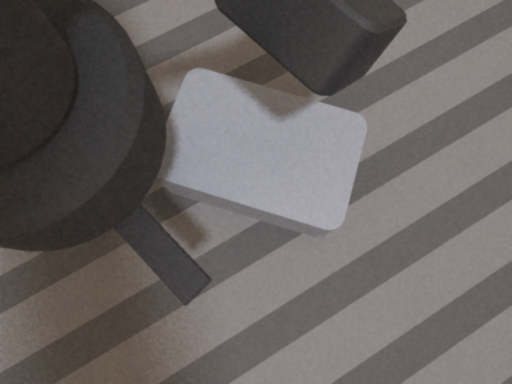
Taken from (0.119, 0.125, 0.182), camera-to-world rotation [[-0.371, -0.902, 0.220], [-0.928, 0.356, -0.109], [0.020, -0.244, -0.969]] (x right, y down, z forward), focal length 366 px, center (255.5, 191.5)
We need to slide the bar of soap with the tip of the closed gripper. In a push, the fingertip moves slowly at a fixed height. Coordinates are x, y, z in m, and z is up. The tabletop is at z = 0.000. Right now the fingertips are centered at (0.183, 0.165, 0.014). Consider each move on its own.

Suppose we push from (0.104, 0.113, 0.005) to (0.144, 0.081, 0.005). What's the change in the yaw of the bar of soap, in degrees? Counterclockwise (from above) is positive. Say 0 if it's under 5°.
21

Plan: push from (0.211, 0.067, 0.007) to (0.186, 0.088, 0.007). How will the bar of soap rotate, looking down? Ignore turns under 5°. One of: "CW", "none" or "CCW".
none

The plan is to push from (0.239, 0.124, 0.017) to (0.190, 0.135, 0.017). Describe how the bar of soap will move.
It slides, and turns counterclockwise by about 20° (seen from above).

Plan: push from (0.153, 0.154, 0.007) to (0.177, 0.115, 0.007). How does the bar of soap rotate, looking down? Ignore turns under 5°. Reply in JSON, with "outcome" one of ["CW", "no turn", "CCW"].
{"outcome": "CW"}

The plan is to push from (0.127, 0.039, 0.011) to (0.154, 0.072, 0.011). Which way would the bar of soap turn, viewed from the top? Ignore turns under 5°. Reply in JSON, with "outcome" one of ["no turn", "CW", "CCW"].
{"outcome": "no turn"}

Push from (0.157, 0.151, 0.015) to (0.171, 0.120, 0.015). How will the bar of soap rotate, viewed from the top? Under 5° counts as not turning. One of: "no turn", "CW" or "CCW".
CW

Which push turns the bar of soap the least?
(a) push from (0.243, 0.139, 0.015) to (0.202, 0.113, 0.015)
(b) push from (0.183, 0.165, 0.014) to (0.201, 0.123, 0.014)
(a)

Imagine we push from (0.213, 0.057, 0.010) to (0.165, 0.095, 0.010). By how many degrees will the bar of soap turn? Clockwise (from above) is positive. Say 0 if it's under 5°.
29
